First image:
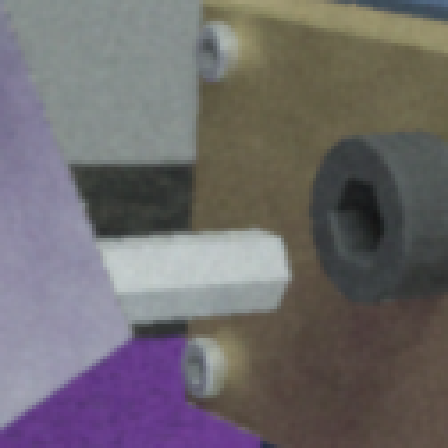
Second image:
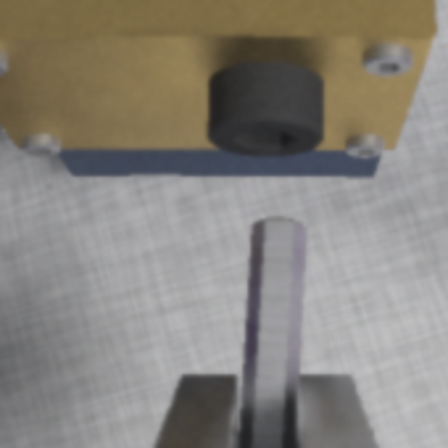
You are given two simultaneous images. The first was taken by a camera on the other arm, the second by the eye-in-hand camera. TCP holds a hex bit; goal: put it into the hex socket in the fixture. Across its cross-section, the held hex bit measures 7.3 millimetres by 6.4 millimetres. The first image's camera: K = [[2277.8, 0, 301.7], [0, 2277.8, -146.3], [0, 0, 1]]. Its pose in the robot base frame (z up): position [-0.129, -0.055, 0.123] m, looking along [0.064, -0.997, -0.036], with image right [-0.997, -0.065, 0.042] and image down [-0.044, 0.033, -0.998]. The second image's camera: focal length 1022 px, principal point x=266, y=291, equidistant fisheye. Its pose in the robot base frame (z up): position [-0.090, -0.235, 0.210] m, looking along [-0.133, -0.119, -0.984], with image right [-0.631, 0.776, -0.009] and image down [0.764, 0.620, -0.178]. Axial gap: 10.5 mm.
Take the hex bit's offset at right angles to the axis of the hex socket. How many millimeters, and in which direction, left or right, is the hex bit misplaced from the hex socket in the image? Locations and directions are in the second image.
1.9 mm, right
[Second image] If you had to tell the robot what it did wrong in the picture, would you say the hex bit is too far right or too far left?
I'd say it's too far right.
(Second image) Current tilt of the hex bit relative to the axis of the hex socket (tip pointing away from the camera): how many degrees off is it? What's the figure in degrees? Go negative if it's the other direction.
1
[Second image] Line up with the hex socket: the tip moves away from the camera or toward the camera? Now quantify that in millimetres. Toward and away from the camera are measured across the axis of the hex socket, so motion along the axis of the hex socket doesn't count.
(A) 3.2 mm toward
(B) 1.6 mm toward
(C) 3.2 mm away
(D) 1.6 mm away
A
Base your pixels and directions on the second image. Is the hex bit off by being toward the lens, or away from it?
Away from the lens, 3.2 mm.
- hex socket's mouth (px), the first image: x=355, y=220
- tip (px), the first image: x=271, y=269
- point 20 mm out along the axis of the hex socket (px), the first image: x=170, y=237
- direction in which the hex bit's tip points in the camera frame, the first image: [0.85, 0.03, 0.53]
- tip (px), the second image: x=279, y=223
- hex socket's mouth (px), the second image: x=265, y=140
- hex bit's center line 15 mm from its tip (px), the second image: x=273, y=335
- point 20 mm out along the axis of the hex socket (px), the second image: x=263, y=289
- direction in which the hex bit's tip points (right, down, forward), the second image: [0.06, -0.98, 0.19]
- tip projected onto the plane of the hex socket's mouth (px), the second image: x=280, y=147
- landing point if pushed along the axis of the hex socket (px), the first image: x=366, y=258
